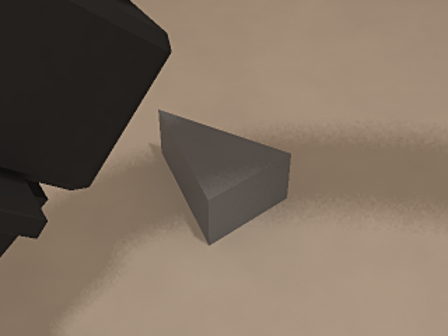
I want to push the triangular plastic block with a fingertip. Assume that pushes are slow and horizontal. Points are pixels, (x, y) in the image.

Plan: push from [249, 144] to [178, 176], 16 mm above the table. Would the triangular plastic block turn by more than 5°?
Yes
